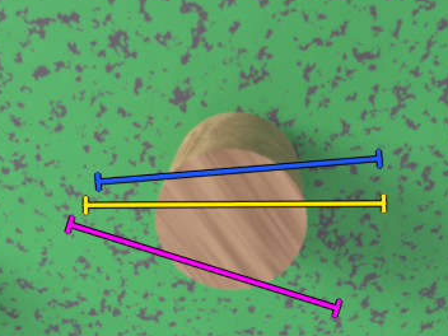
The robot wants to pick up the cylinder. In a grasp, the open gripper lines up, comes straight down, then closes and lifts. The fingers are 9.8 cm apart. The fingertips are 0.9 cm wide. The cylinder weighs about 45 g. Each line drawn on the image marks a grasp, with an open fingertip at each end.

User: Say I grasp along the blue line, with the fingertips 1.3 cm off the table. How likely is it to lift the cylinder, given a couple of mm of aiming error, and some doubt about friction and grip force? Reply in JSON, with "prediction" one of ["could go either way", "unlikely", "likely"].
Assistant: {"prediction": "likely"}
